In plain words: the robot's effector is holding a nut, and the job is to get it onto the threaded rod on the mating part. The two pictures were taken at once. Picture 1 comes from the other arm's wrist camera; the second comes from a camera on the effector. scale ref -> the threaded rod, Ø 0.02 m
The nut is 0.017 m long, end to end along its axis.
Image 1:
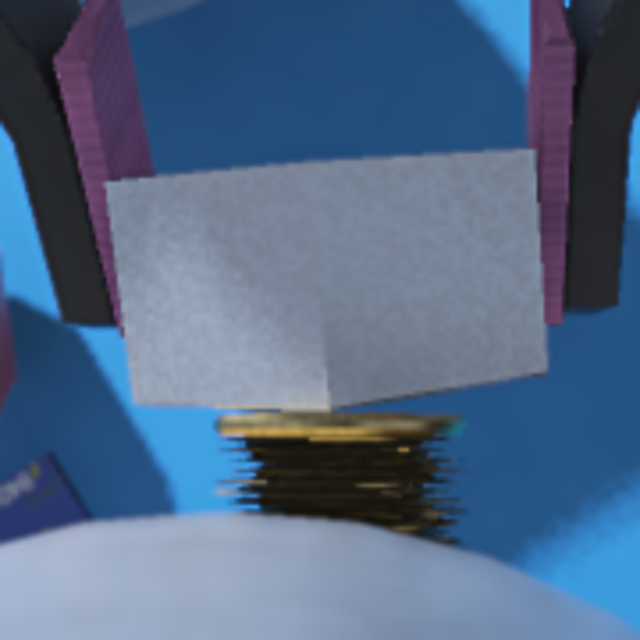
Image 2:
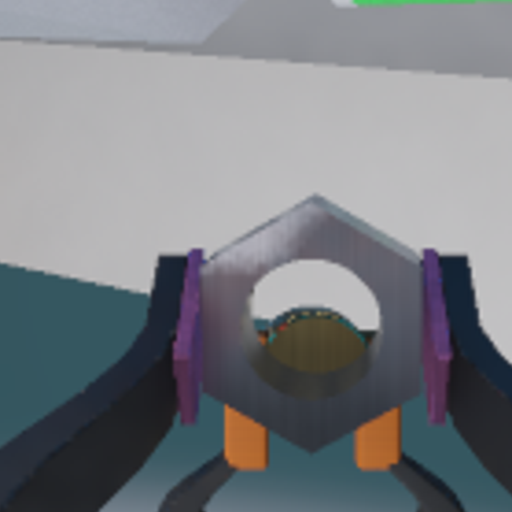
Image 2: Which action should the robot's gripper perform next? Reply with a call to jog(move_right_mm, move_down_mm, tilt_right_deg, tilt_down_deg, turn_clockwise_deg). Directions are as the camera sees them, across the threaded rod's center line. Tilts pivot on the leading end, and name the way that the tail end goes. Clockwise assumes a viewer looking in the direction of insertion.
jog(0.2, 10.3, 4, -11, 0)
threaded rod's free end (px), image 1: x=341, y=415
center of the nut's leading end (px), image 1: x=349, y=373
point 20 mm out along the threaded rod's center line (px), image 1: x=341, y=151
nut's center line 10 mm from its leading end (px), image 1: x=338, y=254
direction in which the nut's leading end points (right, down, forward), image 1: [0.07, 0.98, 0.20]
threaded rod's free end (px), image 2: x=316, y=373
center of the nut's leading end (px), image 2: x=316, y=309
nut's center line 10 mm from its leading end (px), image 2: x=313, y=321
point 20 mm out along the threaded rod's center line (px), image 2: x=321, y=379
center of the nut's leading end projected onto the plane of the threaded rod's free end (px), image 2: x=315, y=309
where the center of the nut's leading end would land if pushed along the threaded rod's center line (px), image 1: x=349, y=417
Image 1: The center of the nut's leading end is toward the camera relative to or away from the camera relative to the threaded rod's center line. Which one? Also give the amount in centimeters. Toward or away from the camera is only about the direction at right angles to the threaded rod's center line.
1.03 cm away
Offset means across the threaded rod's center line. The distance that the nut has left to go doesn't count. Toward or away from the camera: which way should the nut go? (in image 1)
Toward the camera
